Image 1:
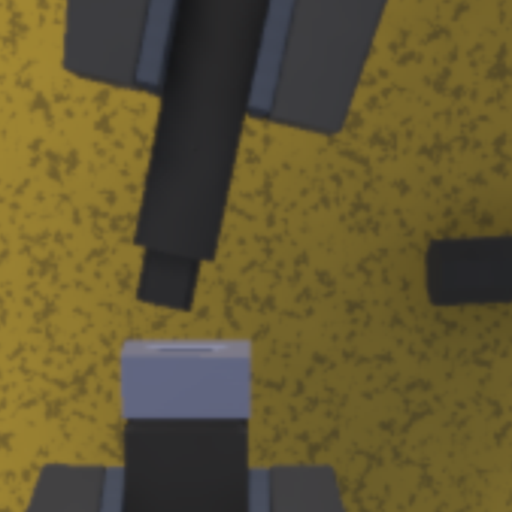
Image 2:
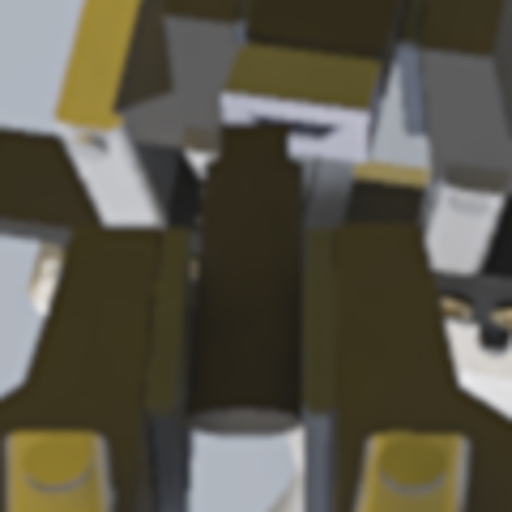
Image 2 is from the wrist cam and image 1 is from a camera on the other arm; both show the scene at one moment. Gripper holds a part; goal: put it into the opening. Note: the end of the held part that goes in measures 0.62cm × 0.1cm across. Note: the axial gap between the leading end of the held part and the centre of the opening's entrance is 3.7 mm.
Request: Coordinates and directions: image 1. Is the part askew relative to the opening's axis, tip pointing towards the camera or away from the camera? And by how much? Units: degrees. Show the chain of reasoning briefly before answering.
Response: If it were straight, the part would be seen about 76° from end-on
It's seen about 84° from end-on
Its back end leans 84 - 76 = 8° away from the camera, so its tip points towards the camera
Answer: 8 deg towards
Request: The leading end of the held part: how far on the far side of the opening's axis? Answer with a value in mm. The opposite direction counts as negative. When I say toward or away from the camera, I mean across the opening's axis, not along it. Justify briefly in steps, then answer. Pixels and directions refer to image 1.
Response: Image 1: tip at x=162, y=306, opening at x=186, y=348
Image 2: tip at x=256, y=126, opening at x=295, y=128
Let g be the gap along the axis, d the offset away from image 1's camera, and s the offset to the right in image 1
s ≈ -2.4 mm
In image 1 it looks 4.5 mm out along the axis: 0.96 g + 0.27 d = 4.5
In image 2 it looks 0.8 mm out along the axis: 0.73 g - 0.65 d - 0.2 s = 0.8
Solving: g = 3.7 mm, d = 3.6 mm
Answer: 3.6
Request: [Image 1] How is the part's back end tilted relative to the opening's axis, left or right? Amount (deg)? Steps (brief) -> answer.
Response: Tip at x=162, y=306
30 mm back along its center line: x=222, y=12
If it were straight, that would be at x=157, y=3
The difference has a component of 66.1 px right
At about 10.07 px/mm, that's 66.1 / 10.07 = 6.6 mm
Its back end leans asin(6.6 / 30) = 13° that way, so its tip points left
Answer: 13 deg right
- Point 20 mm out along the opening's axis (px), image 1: x=184, y=152
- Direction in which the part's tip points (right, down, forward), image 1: [-0.21, 0.94, 0.27]
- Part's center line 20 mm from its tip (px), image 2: x=249, y=277
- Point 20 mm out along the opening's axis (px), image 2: x=243, y=295
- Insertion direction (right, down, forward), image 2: [0.23, -0.78, 0.58]
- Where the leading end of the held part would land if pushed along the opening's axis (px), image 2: x=265, y=97
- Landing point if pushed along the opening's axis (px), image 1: x=163, y=339
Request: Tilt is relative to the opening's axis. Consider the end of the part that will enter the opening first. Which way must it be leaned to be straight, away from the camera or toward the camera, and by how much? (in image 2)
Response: Toward the camera, 11°
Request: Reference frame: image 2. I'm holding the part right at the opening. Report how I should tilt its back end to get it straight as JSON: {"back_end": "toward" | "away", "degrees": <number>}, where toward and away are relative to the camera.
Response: {"back_end": "away", "degrees": 11}
